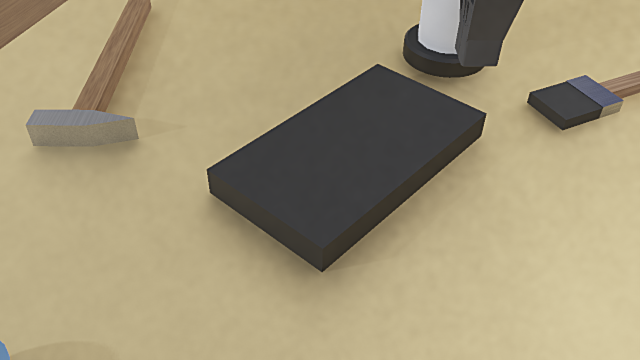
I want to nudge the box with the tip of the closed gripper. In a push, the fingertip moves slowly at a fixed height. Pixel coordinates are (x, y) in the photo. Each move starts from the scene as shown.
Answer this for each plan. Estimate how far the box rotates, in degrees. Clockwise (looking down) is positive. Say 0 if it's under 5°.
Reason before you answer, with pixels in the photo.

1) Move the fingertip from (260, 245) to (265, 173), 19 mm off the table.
Center of mass: (354, 151)
Looking along the push, its line passes 73 mm left of the center of mass.
Pushing on the left turns it clockwise.
Answer: 17

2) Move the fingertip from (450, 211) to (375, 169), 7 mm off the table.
Center of mass: (354, 151)
The line of the push goes through the center of mass.
That leaves almost no lever to turn it.
Answer: 0

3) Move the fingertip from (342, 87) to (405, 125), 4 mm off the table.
Center of mass: (354, 151)
Looking along the push, its line passes 69 mm left of the center of mass.
Pushing on the left turns it clockwise.
Answer: 29

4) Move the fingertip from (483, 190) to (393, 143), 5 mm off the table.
Center of mass: (354, 151)
Looking along the push, its line passes 40 mm right of the center of mass.
Pushing on the right turns it counterclockwise.
Answer: -24

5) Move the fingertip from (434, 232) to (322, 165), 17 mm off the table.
Center of mass: (354, 151)
Looking along the push, its line passes 36 mm left of the center of mass.
Pushing on the left turns it clockwise.
Answer: 28
